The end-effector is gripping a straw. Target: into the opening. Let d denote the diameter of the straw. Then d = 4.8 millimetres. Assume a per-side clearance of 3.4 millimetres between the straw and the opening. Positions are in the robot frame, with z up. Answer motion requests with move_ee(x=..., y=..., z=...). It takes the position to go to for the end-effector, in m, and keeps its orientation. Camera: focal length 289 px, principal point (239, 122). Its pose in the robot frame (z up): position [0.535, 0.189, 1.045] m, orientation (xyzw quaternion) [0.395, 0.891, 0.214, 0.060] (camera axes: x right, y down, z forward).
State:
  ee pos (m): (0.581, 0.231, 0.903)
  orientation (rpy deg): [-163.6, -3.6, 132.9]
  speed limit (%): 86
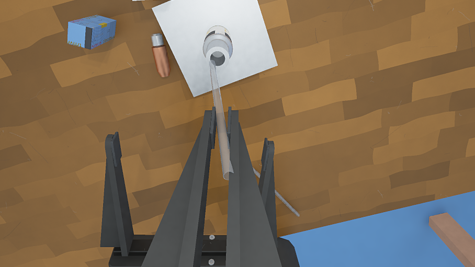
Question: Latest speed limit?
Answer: 86%
